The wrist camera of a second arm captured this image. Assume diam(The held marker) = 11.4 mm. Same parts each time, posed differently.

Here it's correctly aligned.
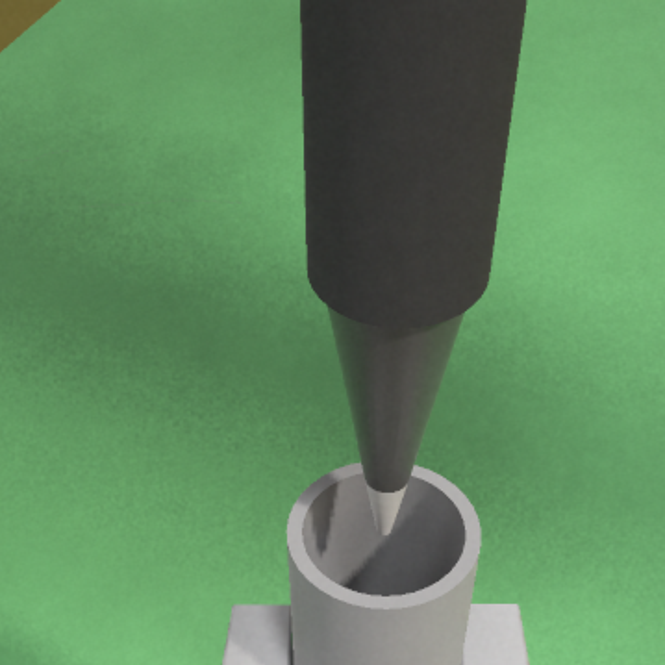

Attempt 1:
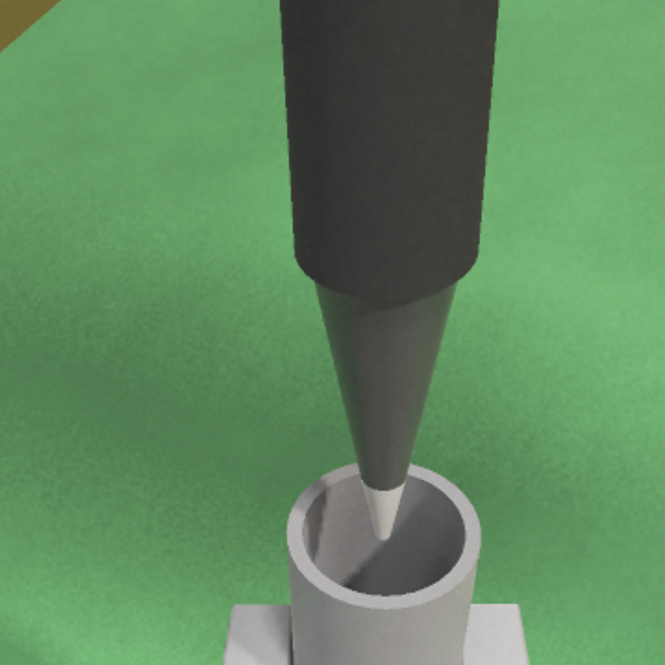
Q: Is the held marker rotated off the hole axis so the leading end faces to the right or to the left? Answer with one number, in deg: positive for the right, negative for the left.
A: 2
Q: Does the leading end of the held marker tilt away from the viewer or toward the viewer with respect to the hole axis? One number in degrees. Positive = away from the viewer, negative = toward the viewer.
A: -5
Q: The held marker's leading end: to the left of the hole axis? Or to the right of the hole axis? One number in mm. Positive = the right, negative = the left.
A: -0.1

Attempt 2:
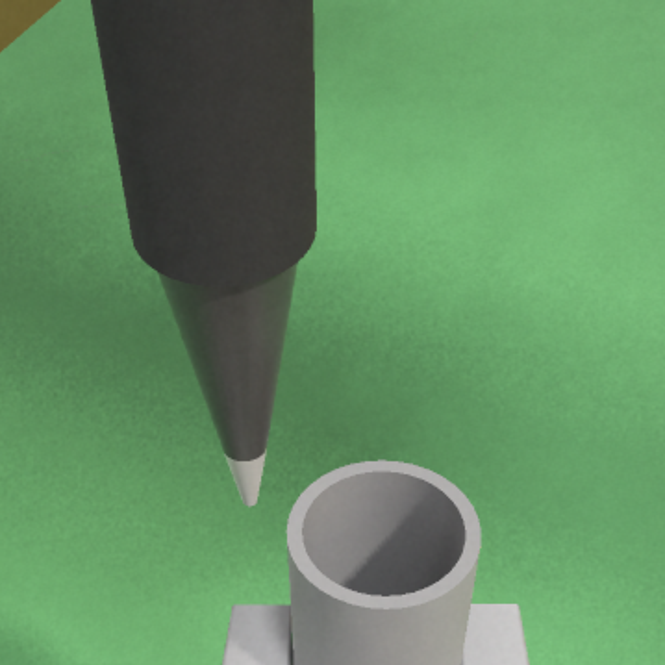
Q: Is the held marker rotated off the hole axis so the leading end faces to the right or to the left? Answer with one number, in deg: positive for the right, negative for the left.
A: 0
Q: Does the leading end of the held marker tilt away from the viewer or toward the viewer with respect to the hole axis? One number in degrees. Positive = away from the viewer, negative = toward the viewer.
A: 0
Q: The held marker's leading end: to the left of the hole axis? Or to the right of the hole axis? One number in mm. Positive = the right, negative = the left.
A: -10.7

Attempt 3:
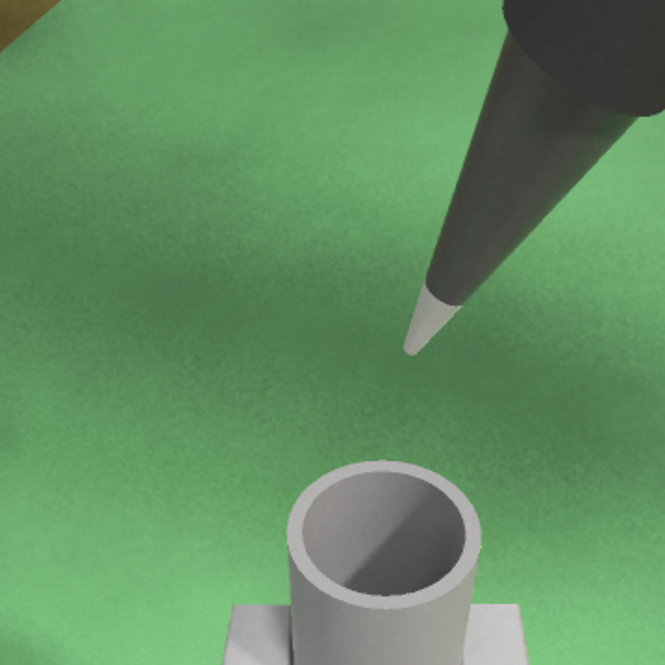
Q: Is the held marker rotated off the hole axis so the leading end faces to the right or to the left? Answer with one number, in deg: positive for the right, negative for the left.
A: -22
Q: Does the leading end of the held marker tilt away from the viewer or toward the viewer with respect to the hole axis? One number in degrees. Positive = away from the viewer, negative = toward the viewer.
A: 1
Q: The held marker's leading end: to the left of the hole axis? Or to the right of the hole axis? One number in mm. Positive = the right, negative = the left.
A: 1.1

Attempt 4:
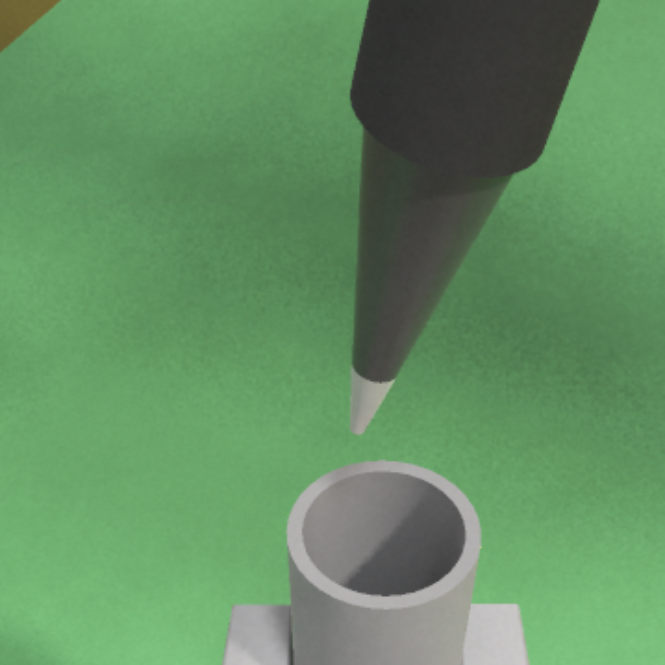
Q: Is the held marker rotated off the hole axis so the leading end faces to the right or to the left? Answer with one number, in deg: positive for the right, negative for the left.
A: -11
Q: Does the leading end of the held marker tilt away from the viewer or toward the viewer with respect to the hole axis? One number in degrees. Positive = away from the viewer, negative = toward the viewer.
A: 0
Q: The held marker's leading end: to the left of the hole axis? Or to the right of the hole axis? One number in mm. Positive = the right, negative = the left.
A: -2.4

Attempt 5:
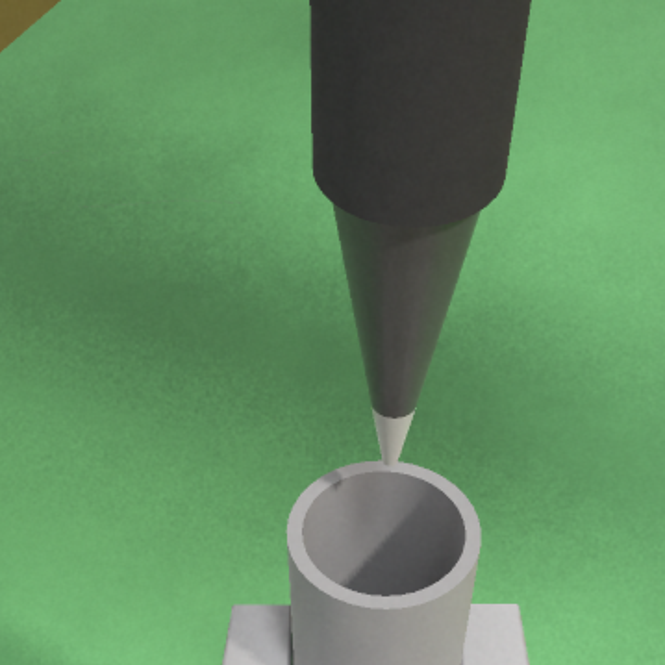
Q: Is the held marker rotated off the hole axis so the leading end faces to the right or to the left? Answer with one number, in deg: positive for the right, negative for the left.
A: 0
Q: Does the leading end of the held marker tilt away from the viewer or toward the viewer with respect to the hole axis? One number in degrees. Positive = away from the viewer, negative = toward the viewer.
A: 1
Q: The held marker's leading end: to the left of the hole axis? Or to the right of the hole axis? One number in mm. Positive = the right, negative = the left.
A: 0.2

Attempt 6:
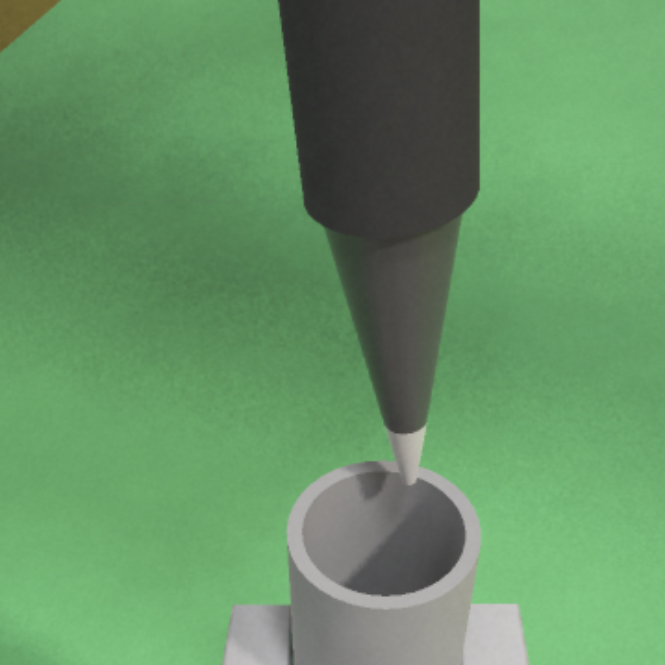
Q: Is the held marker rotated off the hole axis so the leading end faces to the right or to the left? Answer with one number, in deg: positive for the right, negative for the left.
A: 6
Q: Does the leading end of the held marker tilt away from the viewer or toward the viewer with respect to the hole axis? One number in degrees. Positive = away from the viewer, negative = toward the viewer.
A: -5
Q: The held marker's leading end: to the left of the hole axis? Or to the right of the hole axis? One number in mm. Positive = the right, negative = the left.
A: 1.8

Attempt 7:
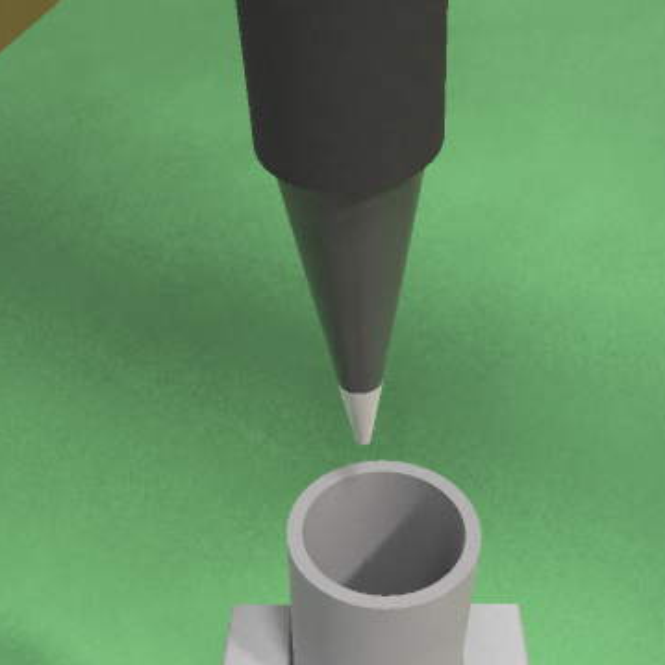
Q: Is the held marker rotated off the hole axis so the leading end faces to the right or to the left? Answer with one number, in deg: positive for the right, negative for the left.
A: 3
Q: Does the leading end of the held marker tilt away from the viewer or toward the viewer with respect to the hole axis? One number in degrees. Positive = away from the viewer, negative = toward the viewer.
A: 0
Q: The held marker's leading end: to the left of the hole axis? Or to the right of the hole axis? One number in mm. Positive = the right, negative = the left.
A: -1.9
